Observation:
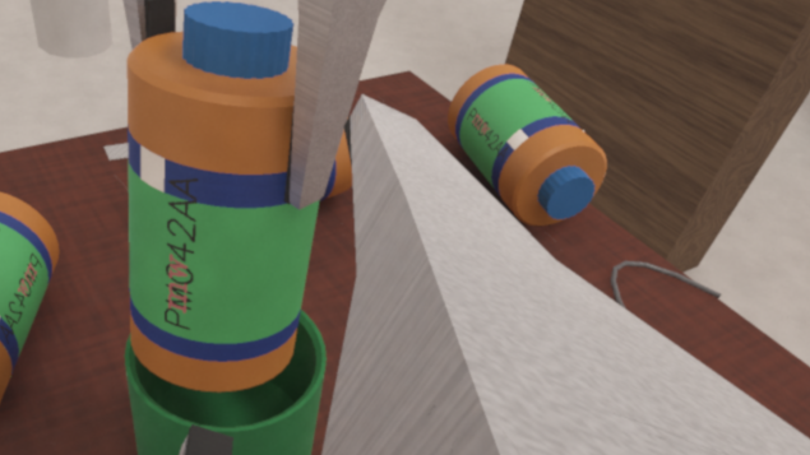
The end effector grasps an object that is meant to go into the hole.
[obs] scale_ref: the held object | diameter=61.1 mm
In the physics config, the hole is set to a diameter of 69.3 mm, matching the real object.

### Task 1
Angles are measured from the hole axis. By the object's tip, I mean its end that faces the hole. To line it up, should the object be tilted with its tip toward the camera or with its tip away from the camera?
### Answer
Tilt it 8° with its tip away from the camera.
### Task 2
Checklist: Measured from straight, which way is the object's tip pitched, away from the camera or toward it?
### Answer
The tip is pitched 8° toward the camera.
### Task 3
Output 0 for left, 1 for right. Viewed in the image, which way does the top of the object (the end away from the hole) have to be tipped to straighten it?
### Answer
0
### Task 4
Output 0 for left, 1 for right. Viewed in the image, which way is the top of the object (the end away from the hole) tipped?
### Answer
1
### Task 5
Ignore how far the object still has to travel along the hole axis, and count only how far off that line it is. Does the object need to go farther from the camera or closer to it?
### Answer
Closer to the camera, by 1.1 mm.
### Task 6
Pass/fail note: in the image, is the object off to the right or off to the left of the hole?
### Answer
Off to the left
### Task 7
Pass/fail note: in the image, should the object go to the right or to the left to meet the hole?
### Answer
To the right
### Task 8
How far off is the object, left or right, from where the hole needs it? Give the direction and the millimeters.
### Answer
5.1 mm left
